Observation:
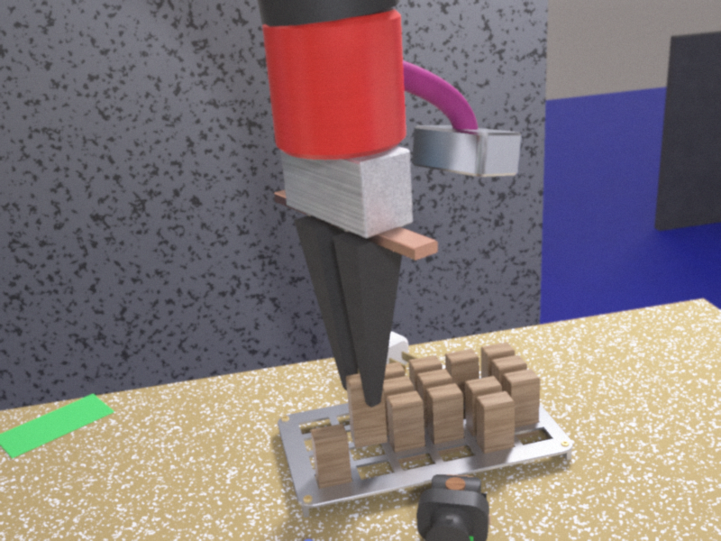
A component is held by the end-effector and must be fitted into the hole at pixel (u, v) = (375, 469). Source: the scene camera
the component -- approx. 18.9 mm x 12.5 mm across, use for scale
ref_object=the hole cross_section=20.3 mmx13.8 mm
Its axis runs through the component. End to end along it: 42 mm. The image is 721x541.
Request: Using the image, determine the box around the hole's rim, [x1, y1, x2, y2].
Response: [355, 458, 395, 479]

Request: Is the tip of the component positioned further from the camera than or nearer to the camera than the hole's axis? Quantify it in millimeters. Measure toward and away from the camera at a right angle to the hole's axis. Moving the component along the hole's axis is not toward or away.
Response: further, 7.9 mm

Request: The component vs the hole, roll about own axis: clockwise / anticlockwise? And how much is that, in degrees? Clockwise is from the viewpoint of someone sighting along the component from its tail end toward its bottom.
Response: clockwise, 1 deg

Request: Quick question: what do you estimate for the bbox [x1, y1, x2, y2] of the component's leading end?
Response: [352, 431, 385, 448]

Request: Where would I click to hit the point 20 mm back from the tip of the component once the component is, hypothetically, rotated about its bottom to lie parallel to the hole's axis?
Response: (366, 410)

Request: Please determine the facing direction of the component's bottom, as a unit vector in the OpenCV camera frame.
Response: [0.07, 0.91, 0.40]

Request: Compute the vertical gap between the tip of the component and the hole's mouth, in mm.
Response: 15.2 mm

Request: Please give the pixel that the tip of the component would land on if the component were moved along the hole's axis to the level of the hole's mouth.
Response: (370, 461)

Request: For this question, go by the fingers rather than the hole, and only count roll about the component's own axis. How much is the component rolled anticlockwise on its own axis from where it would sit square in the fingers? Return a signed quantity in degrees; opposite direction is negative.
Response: -24

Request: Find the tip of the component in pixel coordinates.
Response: (368, 439)

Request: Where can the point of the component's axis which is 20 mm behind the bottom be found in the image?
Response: (366, 410)
